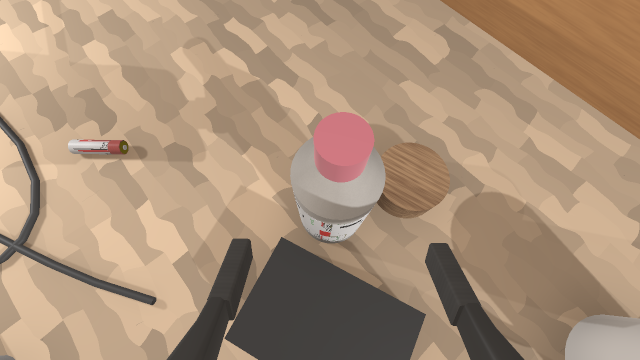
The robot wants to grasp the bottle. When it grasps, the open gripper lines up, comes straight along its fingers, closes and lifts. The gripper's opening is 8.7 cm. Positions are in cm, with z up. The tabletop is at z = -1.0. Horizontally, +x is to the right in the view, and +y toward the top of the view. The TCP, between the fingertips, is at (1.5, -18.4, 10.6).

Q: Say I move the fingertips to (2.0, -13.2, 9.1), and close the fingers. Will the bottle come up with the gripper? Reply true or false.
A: true

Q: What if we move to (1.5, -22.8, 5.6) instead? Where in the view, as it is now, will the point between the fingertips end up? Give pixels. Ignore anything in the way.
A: (335, 332)

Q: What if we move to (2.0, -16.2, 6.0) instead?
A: (340, 224)
